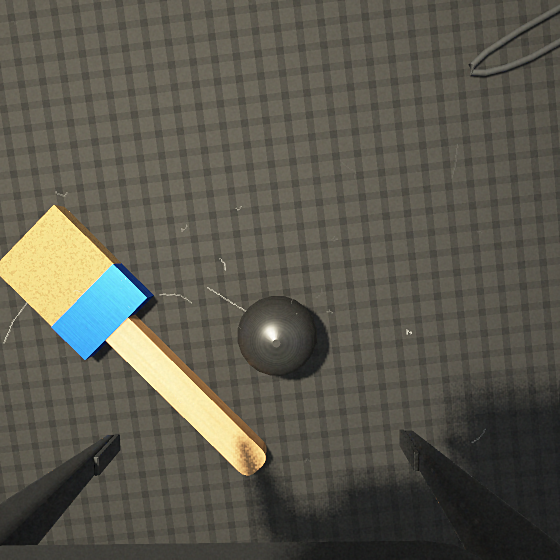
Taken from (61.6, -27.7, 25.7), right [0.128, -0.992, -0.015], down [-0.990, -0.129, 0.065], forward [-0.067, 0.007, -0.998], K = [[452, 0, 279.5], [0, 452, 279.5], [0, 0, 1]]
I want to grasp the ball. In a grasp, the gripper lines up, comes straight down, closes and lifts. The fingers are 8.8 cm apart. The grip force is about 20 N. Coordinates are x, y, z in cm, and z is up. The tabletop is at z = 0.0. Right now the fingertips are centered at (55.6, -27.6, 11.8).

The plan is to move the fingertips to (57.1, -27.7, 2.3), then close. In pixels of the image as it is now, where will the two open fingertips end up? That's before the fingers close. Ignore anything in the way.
(192, 336) and (360, 333)

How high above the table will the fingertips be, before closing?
2.3 cm

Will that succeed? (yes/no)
yes
